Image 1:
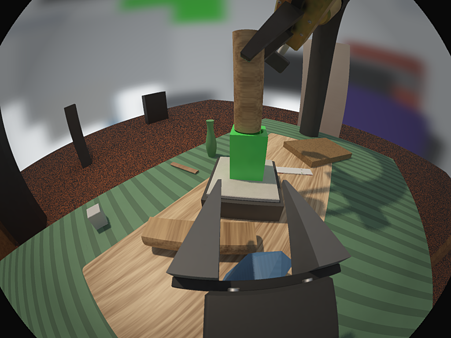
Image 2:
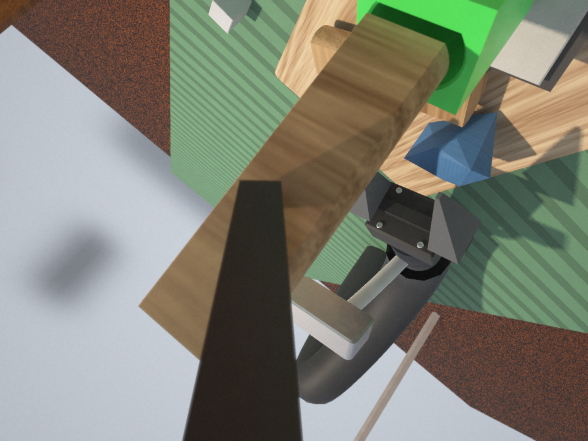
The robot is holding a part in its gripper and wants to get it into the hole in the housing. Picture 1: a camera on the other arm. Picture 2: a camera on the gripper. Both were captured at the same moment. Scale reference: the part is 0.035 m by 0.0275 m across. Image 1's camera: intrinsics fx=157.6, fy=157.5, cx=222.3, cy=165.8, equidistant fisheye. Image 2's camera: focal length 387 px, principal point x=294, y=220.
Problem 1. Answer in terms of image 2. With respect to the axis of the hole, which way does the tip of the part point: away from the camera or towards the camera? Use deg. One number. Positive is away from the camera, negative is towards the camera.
-5
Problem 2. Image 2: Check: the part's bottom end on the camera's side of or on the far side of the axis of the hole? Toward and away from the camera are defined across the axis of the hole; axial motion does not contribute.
Far side
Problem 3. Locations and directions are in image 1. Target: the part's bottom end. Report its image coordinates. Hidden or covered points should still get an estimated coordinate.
x=247, y=127
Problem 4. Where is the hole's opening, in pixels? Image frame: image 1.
x=249, y=129
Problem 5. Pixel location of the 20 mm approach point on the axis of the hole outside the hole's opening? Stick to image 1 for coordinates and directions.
x=249, y=114
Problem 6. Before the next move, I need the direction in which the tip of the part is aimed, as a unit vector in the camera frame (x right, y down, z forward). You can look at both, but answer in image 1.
[0.04, 0.80, 0.59]
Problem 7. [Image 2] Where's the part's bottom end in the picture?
x=401, y=49
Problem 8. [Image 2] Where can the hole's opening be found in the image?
x=411, y=46
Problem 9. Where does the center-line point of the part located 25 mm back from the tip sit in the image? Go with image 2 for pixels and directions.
x=362, y=103
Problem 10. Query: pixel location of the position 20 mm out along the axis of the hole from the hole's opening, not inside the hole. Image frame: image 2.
x=380, y=85
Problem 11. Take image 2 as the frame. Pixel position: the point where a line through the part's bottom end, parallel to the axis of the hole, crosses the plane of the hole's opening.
x=405, y=44
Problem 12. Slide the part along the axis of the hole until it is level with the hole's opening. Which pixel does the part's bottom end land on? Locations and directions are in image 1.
x=247, y=129
